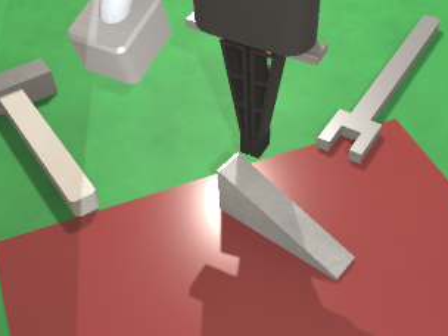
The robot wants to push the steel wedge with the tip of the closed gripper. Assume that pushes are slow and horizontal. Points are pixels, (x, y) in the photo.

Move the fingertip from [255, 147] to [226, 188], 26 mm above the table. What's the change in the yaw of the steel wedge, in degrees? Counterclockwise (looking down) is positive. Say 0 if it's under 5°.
29
